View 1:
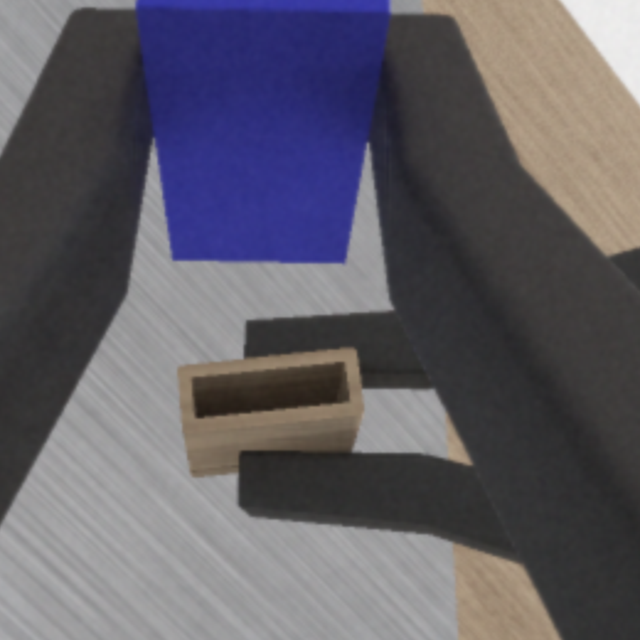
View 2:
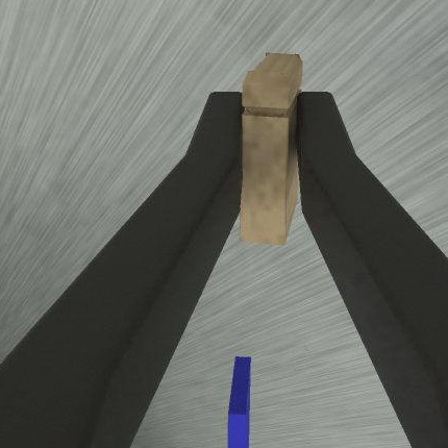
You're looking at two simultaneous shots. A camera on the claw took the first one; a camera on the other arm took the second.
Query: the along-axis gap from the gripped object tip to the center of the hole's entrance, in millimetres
46

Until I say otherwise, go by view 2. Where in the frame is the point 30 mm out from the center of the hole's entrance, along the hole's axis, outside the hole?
[268, 331]

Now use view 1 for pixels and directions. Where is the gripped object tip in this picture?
[258, 246]

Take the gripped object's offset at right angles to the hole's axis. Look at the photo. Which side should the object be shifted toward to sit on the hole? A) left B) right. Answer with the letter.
B

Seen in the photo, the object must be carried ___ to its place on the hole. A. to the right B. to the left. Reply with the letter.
A

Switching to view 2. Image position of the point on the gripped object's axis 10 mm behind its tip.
[239, 417]

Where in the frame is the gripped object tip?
[240, 383]

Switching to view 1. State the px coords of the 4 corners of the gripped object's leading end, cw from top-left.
[173, 228], [345, 231], [345, 264], [172, 261]

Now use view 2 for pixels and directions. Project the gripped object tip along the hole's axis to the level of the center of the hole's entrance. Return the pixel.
[243, 212]

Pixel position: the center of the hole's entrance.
[271, 217]

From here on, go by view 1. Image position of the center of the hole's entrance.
[270, 389]

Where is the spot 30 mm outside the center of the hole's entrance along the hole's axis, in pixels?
[273, 335]

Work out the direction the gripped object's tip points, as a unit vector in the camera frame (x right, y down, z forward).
[0.00, 0.49, 0.87]

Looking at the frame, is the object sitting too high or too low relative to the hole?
Too high

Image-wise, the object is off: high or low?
High

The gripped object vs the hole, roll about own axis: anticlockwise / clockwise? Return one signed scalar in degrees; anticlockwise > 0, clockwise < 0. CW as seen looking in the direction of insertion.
-7

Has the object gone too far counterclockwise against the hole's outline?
No

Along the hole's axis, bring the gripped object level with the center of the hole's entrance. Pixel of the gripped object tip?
[257, 344]

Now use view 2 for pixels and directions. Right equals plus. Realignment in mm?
7 mm

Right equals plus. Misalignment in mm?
-7 mm
